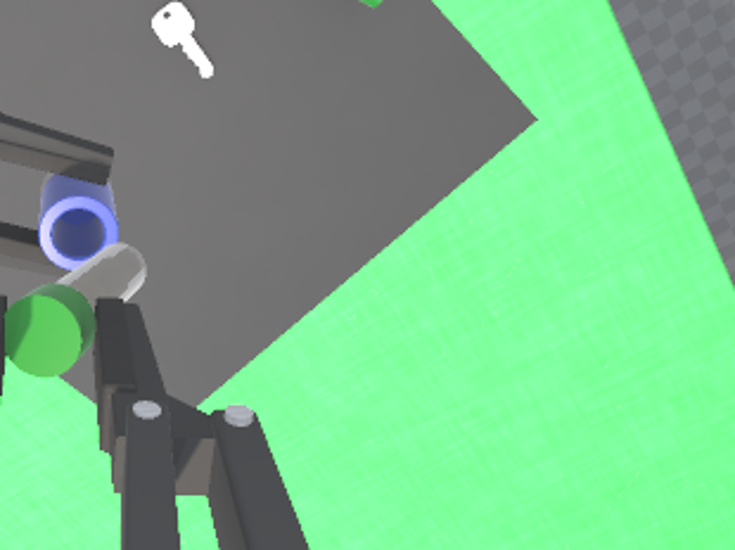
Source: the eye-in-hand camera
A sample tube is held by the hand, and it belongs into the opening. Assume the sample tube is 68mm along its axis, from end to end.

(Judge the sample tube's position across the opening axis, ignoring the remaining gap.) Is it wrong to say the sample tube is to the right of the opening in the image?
No

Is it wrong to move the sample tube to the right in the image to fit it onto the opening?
Yes

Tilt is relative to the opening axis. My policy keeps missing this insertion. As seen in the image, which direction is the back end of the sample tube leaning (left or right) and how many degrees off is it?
Left, 16.4 degrees

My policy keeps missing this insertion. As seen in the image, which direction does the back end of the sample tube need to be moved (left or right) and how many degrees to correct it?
Right, 16.4 degrees

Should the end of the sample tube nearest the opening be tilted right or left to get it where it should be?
left

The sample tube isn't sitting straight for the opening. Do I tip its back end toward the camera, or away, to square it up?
Away

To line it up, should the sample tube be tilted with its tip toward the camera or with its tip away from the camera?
Tilt it 12.4° with its tip toward the camera.

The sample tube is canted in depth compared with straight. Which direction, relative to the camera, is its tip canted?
Away from the camera

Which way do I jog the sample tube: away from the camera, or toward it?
toward
